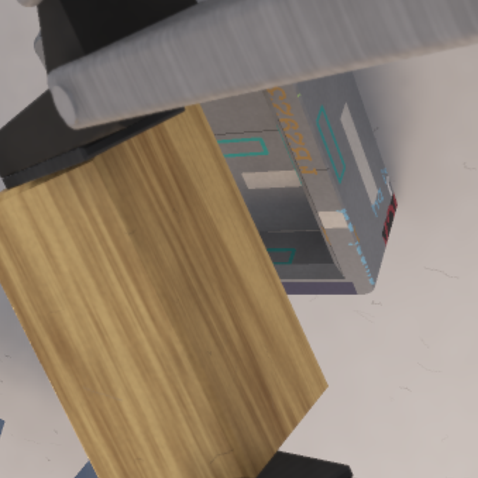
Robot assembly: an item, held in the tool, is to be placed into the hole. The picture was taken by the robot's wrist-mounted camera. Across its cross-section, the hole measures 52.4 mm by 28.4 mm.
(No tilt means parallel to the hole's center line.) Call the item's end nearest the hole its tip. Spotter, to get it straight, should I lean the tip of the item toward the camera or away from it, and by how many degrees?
Toward the camera, 24°
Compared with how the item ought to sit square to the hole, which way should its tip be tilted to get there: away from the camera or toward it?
Toward it
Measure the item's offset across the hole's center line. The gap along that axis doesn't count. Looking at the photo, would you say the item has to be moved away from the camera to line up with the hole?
Yes
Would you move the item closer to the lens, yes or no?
No
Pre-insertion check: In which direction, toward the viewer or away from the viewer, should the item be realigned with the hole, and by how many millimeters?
Away from the viewer, 2.3 mm
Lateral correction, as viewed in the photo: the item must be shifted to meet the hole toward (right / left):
Left
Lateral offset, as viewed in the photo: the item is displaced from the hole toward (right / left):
Right
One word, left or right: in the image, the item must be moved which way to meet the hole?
left
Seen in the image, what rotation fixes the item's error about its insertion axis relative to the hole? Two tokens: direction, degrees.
clockwise 17
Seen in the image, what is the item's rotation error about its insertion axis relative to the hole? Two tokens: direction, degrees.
anticlockwise 17
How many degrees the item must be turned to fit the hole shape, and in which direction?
17° clockwise
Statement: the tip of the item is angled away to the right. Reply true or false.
true
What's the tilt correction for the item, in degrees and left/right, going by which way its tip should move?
16° left
